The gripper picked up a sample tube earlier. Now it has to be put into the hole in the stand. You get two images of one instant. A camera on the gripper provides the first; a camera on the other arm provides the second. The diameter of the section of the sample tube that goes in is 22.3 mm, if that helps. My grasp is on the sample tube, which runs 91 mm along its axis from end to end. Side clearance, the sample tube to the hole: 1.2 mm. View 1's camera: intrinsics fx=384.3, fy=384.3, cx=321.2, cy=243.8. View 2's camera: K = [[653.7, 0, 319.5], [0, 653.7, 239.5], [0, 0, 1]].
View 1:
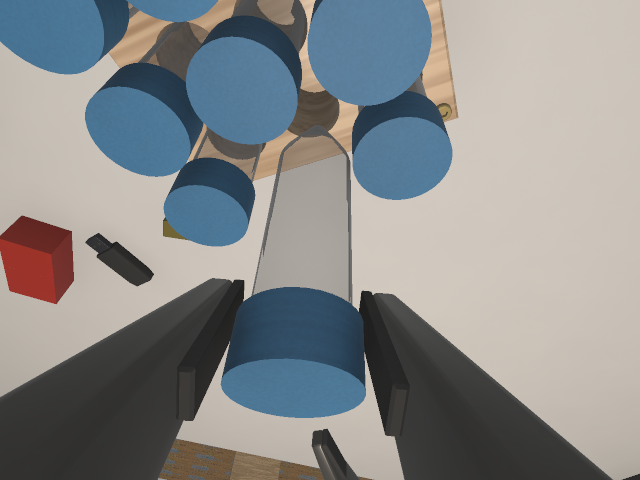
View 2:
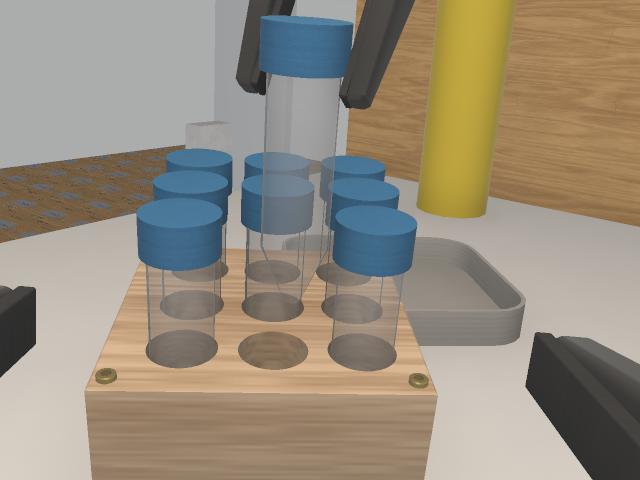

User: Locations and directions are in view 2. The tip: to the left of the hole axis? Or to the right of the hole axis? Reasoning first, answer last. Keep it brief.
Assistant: Tip at [291, 299], hole at [273, 349]
Gap along the axis ≈ 20.0 mm
Pushed straight in, it lands at [288, 349]
Its miss has a component of 15.2 px to the right
Scale that way ≈ 2.84 px/mm
Offset = 15.2 / 2.84 = 5.4 mm
Answer: Right
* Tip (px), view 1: [317, 132]
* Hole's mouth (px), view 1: [307, 109]
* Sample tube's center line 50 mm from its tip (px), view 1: [308, 235]
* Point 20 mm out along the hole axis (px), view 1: [303, 137]
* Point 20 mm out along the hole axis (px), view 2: [275, 299]
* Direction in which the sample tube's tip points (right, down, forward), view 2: [-0.07, 0.92, 0.39]
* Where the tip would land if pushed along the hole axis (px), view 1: [320, 104]
